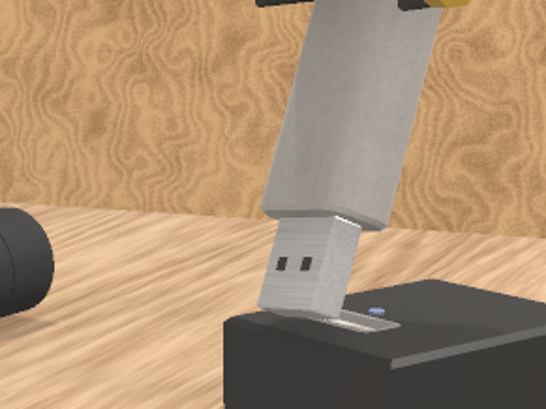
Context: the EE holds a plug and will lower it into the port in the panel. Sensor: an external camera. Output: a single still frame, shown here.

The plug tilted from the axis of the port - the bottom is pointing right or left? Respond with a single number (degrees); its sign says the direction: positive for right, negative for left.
-14
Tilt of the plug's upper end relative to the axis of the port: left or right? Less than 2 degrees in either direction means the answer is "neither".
Right
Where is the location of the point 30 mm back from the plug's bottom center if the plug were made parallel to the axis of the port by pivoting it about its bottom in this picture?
(295, 71)
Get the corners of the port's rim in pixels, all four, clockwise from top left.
(298, 313), (327, 308), (395, 325), (366, 331)
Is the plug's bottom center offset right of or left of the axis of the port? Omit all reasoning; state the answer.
Left
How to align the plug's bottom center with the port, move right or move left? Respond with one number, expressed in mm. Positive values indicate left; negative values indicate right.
-6.1
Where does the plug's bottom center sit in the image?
(296, 313)
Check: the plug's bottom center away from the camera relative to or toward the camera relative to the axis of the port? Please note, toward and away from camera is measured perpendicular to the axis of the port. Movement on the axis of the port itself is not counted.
Toward
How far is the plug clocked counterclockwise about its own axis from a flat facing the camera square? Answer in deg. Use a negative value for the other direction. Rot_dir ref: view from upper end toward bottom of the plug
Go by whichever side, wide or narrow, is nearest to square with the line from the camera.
34
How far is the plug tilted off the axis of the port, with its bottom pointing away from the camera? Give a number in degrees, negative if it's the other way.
-21
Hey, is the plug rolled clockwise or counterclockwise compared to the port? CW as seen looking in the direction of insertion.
Clockwise
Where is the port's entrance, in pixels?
(346, 319)
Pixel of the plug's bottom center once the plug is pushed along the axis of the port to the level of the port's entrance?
(296, 330)
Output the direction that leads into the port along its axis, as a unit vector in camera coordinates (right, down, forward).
[0.02, 0.99, 0.15]
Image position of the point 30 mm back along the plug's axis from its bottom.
(356, 85)
